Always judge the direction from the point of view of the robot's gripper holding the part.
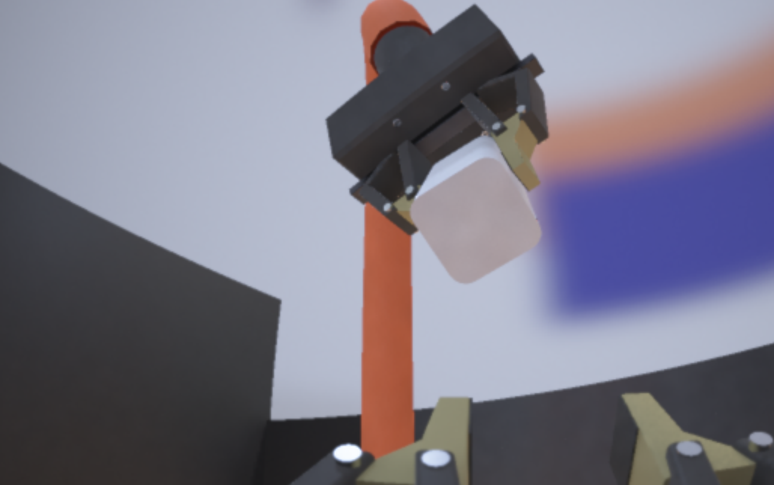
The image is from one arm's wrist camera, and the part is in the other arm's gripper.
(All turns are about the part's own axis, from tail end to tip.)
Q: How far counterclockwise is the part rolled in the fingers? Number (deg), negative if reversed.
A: 4.4
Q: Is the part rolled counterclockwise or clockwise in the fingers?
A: counterclockwise
